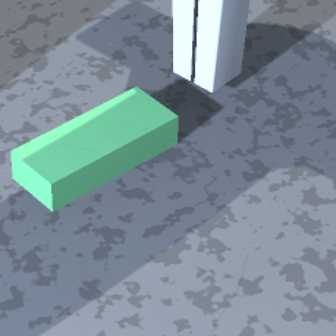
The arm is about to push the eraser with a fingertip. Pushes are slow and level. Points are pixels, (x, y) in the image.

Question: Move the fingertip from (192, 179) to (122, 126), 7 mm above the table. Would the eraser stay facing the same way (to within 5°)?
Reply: No
